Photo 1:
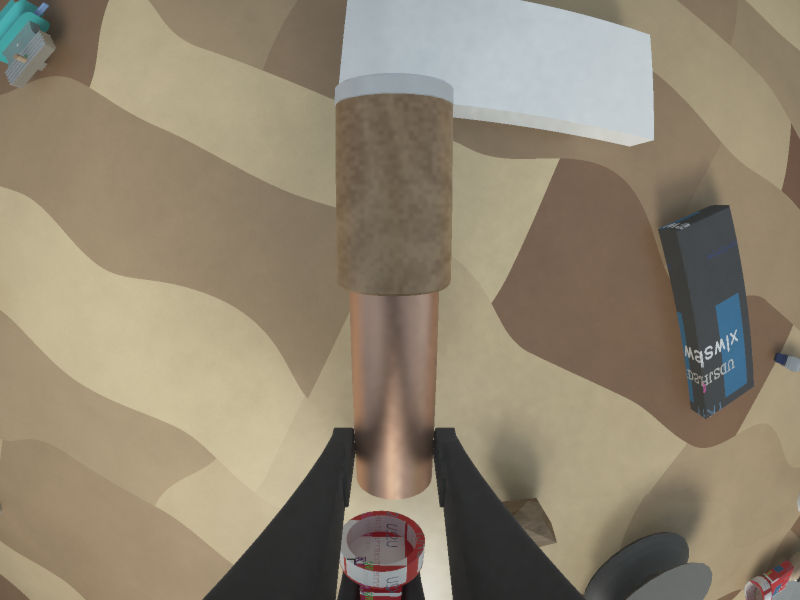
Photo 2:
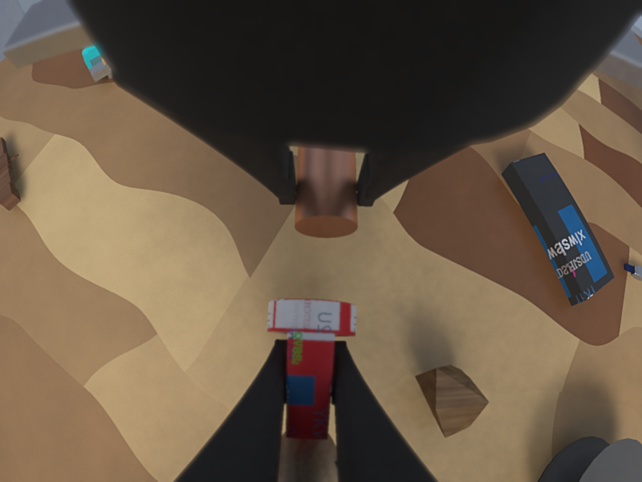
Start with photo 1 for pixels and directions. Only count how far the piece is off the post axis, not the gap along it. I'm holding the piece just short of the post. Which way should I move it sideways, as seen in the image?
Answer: Right.
